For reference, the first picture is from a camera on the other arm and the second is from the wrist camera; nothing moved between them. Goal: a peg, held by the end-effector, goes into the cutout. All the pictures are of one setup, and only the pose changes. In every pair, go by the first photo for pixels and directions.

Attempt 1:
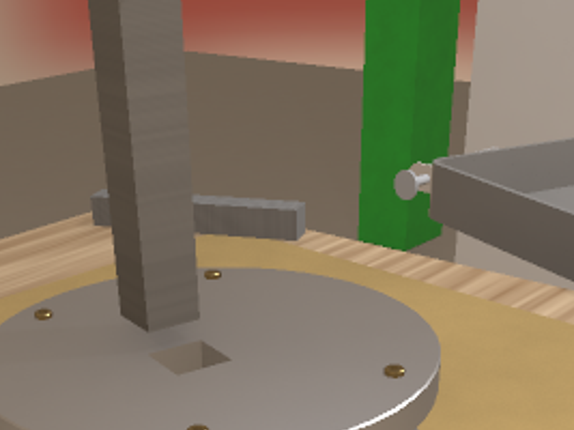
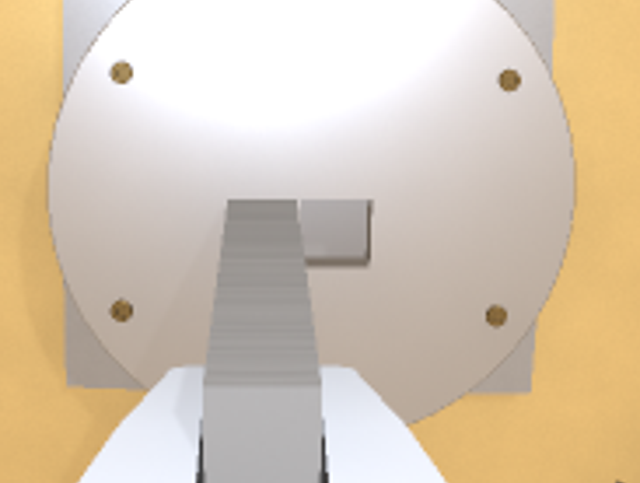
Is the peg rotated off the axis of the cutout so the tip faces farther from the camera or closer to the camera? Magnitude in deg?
0 deg
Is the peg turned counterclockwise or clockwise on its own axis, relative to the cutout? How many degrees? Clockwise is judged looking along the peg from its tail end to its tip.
Counterclockwise, 1 deg
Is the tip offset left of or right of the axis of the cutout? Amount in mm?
Left, 5.6 mm
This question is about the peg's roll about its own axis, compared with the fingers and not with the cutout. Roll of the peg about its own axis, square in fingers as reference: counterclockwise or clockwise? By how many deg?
0 deg
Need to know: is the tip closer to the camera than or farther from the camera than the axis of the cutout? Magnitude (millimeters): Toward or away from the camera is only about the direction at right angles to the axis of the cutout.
Farther, 12.5 mm
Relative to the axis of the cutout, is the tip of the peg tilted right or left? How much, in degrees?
0 deg

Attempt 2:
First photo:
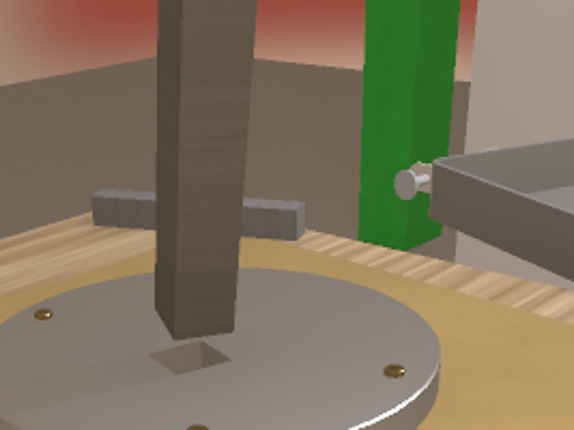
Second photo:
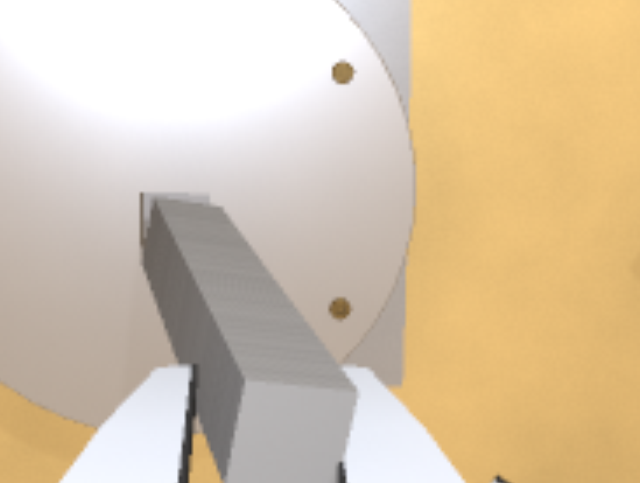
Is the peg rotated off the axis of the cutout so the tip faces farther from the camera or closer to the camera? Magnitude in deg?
Farther, 10 deg
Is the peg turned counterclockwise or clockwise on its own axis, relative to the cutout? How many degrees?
Clockwise, 11 deg
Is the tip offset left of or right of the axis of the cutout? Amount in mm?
Right, 1.4 mm
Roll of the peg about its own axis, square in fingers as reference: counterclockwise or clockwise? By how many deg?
Clockwise, 11 deg
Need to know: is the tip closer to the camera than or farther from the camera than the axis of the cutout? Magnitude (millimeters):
Closer, 1.3 mm
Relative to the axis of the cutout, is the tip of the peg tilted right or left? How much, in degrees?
Left, 5 deg

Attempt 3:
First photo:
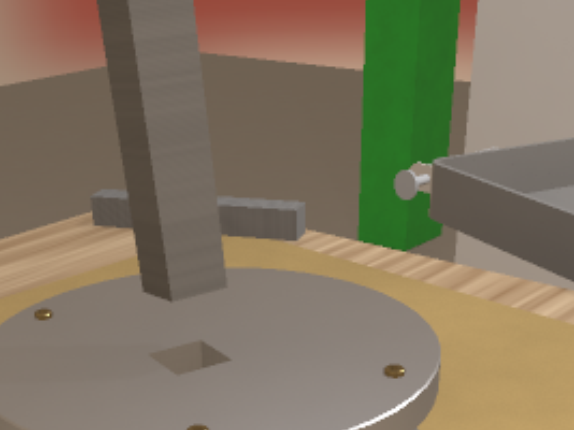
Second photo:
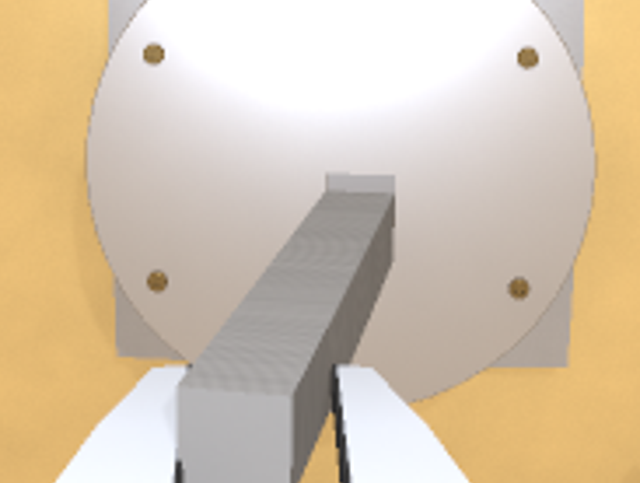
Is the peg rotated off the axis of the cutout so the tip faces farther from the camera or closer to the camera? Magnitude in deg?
Closer, 6 deg
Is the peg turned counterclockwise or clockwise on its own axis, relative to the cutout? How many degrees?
0 deg
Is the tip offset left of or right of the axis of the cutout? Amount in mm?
0.0 mm
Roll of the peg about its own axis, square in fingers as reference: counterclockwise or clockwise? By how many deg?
0 deg
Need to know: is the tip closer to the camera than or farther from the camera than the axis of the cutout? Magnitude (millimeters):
0.0 mm
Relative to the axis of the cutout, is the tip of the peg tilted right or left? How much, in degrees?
Right, 4 deg

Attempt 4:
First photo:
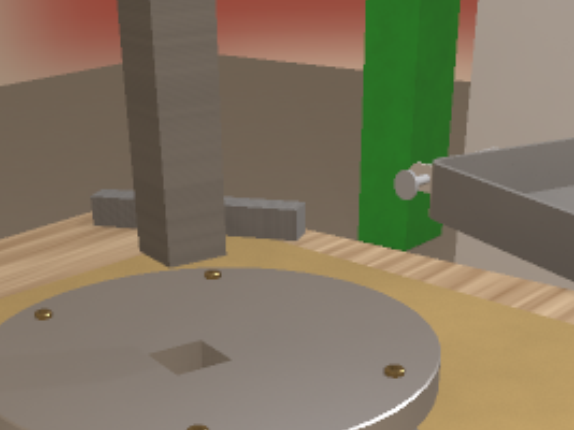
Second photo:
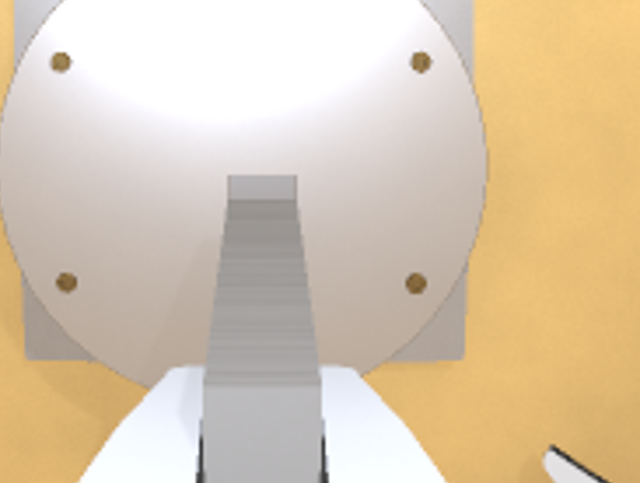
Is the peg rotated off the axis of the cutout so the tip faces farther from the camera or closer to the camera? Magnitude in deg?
0 deg
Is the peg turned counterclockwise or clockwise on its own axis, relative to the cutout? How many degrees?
0 deg
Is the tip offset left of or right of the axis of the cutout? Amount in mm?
0.0 mm
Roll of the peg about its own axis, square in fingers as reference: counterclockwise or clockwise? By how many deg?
0 deg
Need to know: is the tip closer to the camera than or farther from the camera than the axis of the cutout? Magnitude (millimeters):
0.0 mm
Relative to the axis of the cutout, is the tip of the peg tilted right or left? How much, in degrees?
0 deg

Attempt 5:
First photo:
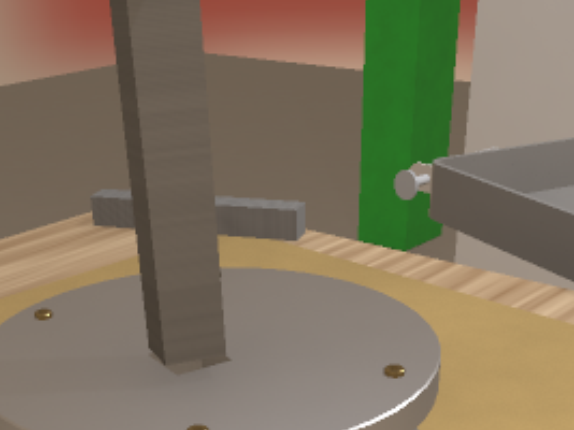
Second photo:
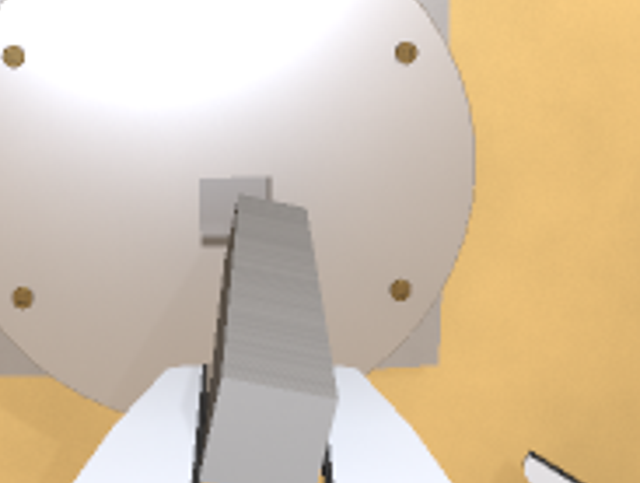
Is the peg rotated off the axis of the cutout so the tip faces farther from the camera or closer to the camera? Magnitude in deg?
Closer, 5 deg
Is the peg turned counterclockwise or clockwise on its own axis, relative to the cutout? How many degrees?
Clockwise, 12 deg
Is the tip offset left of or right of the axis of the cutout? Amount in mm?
Left, 0.4 mm
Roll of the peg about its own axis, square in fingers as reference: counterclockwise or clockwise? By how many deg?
Clockwise, 12 deg
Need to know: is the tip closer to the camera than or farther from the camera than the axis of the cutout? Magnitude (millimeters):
Closer, 6.1 mm
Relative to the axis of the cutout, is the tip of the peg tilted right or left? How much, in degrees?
Right, 1 deg
